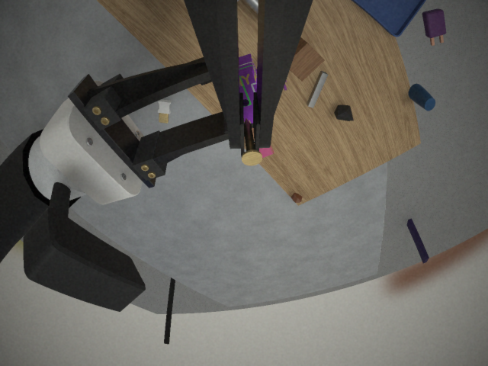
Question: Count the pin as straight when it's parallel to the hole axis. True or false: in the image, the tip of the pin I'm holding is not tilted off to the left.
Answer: False

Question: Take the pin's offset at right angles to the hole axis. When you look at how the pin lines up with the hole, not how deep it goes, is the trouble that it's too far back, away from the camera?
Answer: Yes
